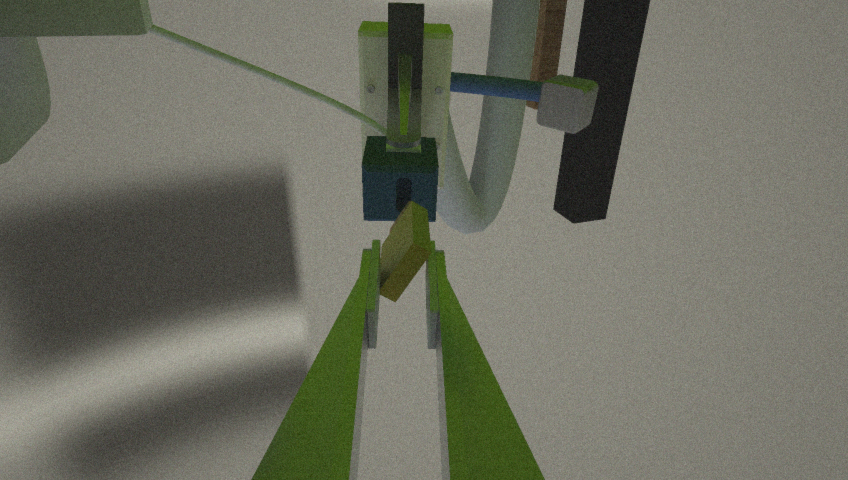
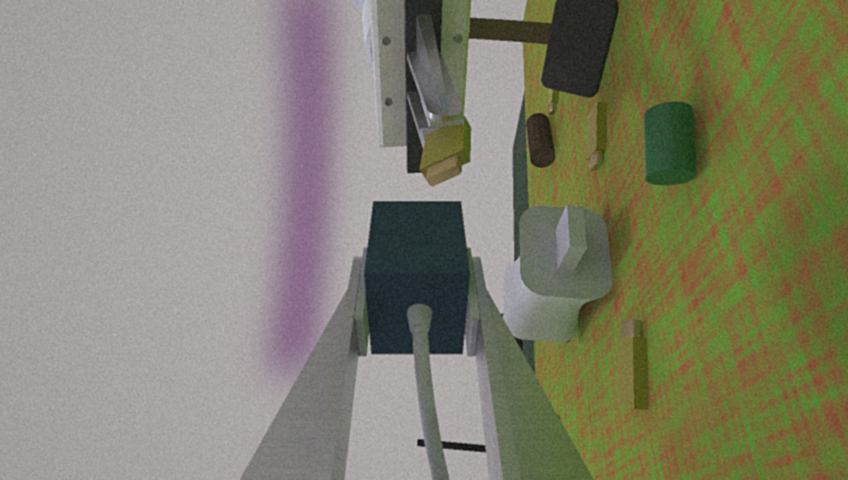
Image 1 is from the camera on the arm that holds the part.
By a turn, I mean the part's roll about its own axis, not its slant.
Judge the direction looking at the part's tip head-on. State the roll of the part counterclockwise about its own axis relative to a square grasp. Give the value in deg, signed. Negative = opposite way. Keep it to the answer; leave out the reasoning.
31

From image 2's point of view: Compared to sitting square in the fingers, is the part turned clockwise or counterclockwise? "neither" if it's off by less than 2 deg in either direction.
counterclockwise

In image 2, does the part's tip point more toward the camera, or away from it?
toward

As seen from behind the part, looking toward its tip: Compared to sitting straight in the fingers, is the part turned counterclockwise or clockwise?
clockwise

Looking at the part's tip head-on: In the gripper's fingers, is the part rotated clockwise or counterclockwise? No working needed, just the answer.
counterclockwise
